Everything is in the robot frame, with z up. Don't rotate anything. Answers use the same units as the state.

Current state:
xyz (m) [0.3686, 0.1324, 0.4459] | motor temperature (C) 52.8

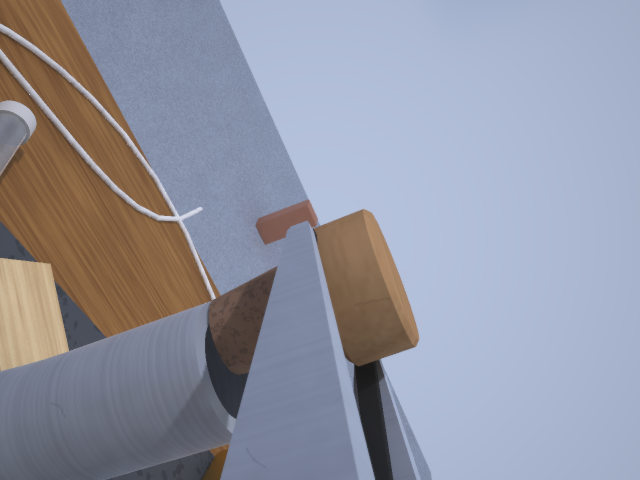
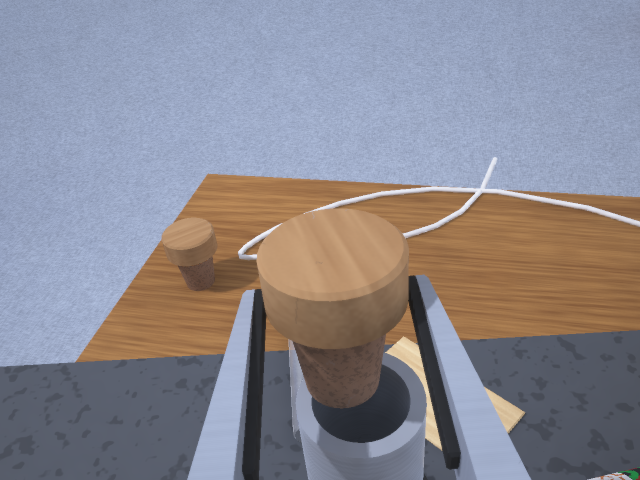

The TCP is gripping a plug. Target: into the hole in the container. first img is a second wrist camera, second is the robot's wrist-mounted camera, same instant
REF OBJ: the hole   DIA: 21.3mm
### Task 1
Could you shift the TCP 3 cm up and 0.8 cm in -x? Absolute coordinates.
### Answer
[0.3606, 0.1324, 0.4759]
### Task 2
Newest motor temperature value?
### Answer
52.8 C
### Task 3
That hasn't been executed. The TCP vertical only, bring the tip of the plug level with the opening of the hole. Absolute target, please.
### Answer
[0.3686, 0.1324, 0.4454]
